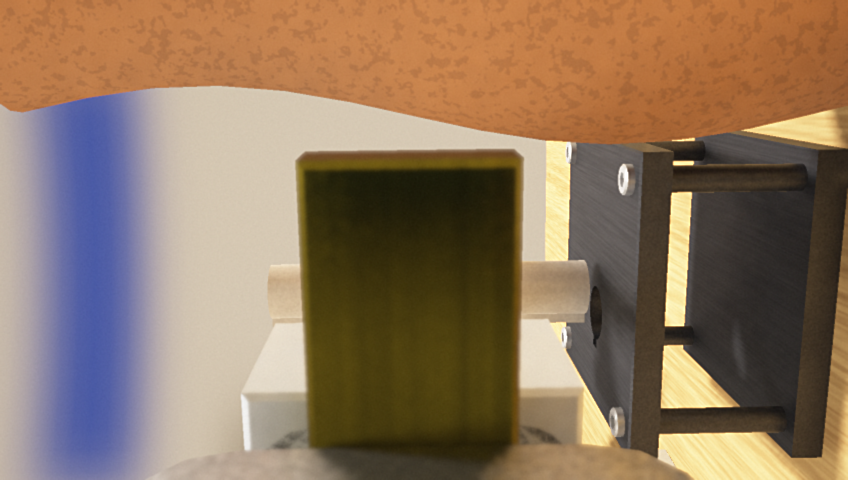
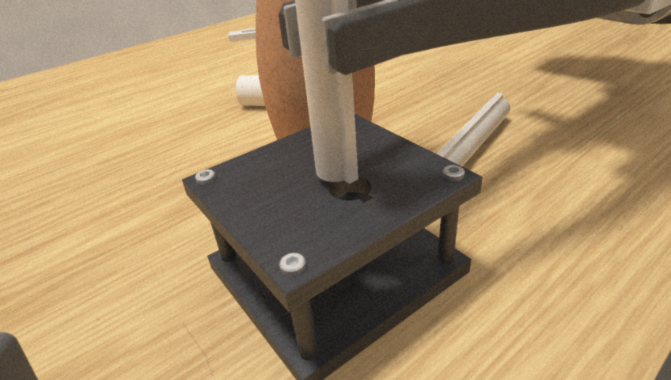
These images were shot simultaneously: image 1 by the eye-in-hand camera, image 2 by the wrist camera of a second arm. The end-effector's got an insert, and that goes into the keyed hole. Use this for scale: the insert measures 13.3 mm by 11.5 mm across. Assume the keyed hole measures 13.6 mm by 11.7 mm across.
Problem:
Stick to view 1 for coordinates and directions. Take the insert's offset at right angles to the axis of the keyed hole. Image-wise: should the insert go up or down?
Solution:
Down

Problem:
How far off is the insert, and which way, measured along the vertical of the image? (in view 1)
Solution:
5.7 mm toward the top

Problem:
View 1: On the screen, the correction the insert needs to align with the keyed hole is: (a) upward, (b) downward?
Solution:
(b) downward

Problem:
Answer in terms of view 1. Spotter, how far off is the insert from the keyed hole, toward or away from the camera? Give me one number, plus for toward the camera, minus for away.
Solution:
+1.9 mm

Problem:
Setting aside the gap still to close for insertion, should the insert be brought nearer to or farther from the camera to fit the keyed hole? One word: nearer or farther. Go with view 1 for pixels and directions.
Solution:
farther

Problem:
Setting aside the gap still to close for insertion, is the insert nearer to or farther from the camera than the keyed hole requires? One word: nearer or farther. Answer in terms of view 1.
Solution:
nearer
